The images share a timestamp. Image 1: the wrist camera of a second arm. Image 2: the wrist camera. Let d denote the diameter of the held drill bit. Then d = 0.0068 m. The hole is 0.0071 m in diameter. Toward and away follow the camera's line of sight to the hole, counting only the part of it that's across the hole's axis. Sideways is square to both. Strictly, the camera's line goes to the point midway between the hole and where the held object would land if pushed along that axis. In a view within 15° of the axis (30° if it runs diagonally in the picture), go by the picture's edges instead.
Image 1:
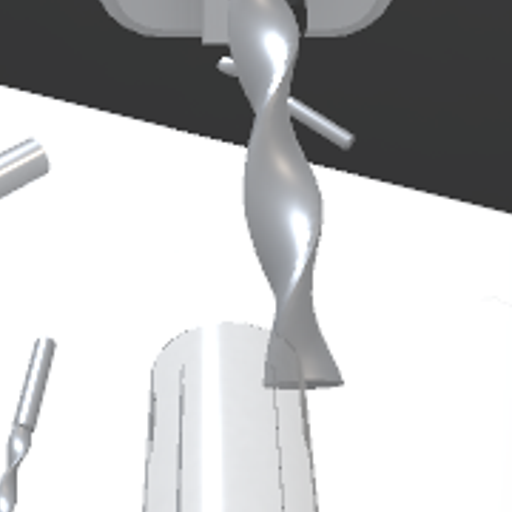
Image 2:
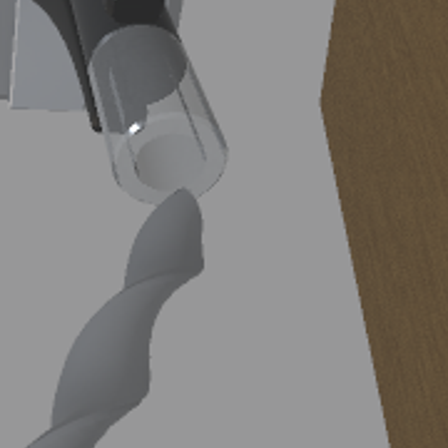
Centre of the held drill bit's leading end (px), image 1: x=303, y=384
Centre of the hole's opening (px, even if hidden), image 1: x=227, y=374
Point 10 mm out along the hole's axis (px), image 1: x=225, y=280
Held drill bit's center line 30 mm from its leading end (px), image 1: x=265, y=50
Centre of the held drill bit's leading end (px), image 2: x=187, y=217
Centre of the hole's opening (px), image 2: x=170, y=162
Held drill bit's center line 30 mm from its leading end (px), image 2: x=76, y=432
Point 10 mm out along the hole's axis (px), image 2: x=193, y=233
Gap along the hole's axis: 1.1 mm
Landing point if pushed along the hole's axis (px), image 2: x=184, y=210
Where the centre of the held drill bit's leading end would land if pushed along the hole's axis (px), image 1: x=305, y=396

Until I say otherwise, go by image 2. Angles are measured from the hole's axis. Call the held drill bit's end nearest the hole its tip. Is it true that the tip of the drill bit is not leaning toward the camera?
Yes

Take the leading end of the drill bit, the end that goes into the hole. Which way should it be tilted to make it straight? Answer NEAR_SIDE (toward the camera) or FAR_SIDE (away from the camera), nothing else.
NEAR_SIDE

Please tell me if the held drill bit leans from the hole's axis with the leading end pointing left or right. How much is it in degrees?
Right, 25°

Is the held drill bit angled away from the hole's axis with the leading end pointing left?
No

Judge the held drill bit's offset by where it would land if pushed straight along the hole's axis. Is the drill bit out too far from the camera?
Yes

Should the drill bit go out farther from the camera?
No

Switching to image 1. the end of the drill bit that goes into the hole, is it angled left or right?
right

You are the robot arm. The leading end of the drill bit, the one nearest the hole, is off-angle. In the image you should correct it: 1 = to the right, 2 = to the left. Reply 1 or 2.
2
